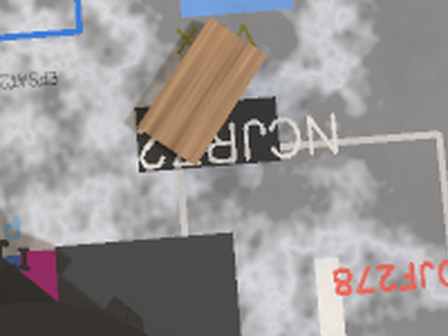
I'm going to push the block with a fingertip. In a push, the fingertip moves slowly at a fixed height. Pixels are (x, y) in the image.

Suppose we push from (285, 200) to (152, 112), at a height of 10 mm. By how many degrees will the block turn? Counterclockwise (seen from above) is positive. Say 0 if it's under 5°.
-53
